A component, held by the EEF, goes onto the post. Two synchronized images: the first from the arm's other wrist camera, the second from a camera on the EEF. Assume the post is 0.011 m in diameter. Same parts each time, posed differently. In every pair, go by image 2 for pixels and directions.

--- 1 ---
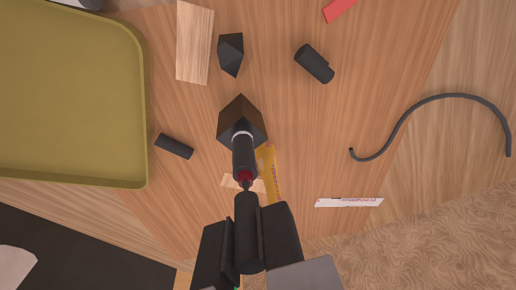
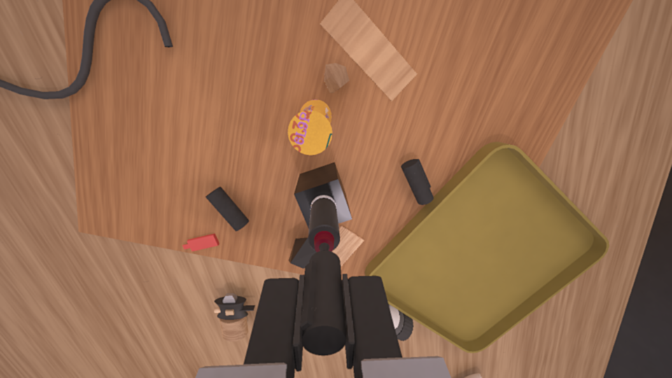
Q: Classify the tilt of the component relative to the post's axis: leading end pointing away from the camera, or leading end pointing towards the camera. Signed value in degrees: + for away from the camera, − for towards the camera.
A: -4

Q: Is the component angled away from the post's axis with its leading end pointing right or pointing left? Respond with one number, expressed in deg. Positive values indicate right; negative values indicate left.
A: 1

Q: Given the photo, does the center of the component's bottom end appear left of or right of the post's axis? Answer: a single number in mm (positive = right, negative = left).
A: 0.2
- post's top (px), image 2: (324, 252)
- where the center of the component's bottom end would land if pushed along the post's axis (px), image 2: (324, 253)

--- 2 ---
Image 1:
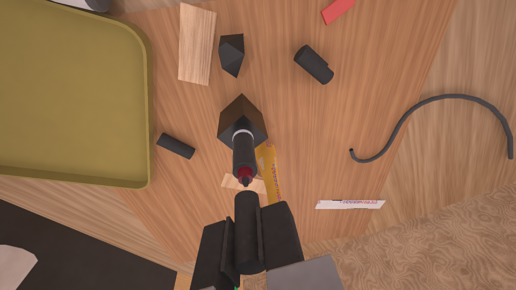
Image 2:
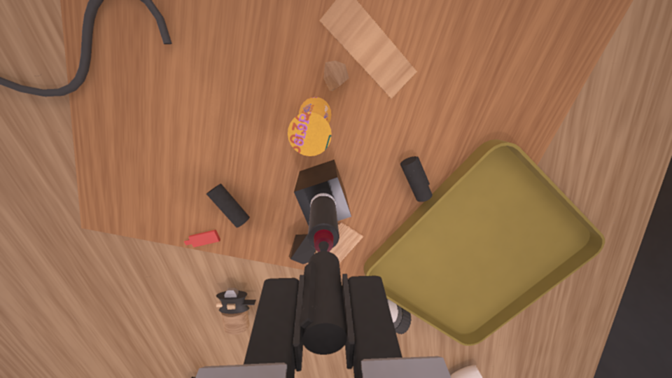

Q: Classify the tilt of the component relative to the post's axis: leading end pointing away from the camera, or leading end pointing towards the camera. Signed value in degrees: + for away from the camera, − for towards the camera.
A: 0

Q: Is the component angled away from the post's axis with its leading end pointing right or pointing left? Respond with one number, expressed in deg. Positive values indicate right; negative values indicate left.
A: 0

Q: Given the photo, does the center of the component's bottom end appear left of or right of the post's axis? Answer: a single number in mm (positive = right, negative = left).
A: 0.0
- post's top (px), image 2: (323, 251)
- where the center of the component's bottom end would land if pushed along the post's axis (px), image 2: (323, 251)

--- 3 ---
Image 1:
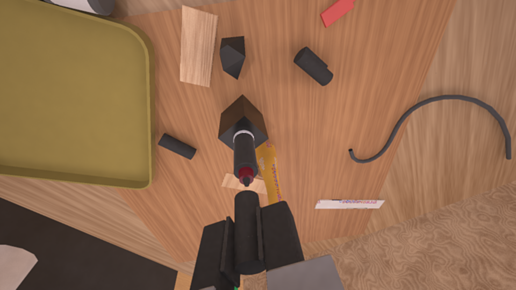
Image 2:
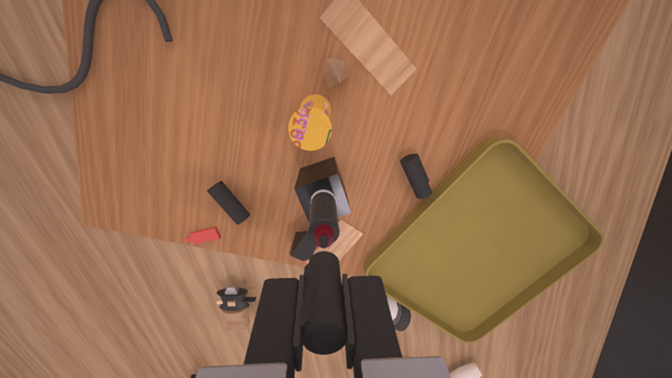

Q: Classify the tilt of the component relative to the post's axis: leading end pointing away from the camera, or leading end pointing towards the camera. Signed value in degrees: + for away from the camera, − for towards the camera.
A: 0

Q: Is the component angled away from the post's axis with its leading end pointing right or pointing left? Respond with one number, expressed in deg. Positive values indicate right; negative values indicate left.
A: 0

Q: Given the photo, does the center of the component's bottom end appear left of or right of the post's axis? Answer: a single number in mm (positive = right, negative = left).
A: -0.1
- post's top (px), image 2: (323, 245)
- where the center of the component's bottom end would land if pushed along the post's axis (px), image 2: (323, 248)

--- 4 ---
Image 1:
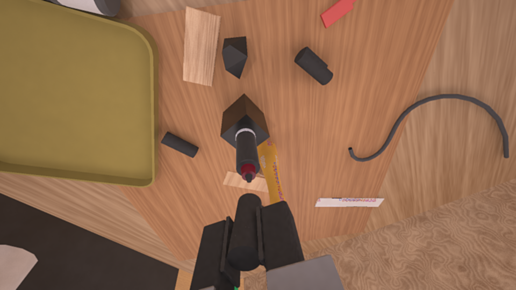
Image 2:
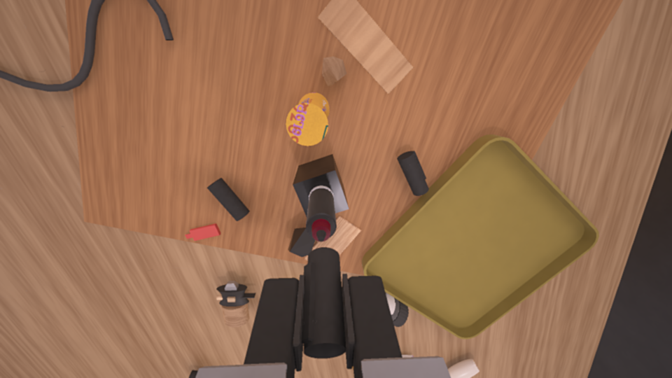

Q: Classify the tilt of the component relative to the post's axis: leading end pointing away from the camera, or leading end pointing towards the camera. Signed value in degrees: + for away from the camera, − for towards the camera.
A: -18

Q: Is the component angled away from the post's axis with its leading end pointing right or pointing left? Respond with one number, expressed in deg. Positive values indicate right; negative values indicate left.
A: 0

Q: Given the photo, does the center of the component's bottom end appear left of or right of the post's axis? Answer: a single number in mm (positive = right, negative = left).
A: 1.2
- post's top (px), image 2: (321, 239)
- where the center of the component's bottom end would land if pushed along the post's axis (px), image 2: (323, 237)

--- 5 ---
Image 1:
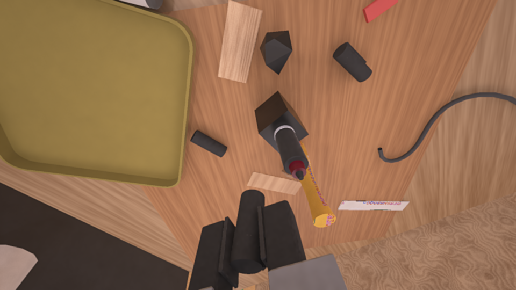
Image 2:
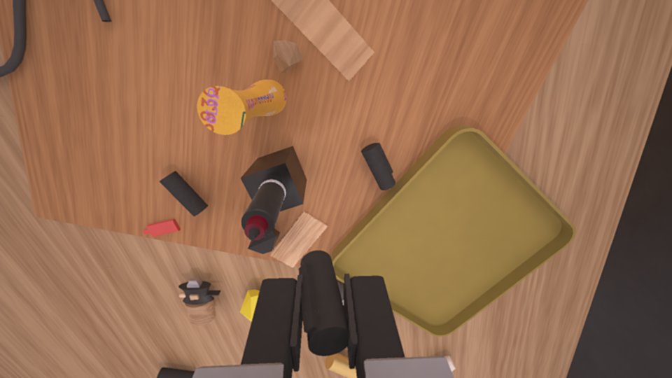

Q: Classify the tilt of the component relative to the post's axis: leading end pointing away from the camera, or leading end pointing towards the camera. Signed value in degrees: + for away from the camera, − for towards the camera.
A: 0

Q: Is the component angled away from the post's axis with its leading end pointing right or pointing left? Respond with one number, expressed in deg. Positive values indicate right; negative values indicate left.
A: -8

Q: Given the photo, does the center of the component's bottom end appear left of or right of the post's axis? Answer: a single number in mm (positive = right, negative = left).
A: 32.2
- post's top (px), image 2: (251, 237)
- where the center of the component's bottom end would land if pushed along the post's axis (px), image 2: (316, 250)

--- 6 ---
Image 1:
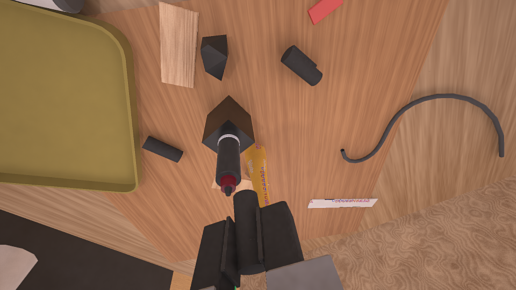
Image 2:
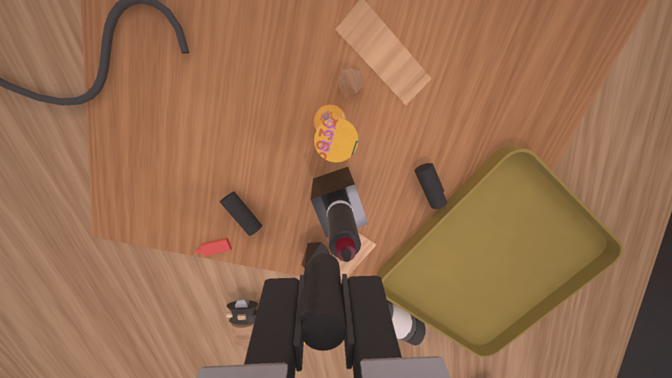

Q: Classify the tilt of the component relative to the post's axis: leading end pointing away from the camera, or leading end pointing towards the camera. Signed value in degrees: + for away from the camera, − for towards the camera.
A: 5

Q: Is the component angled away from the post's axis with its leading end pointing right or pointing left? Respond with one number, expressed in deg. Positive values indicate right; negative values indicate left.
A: 0

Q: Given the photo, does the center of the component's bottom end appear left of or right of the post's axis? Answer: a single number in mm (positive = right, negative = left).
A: -11.4
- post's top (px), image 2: (347, 259)
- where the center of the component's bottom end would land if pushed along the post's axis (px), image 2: (324, 260)
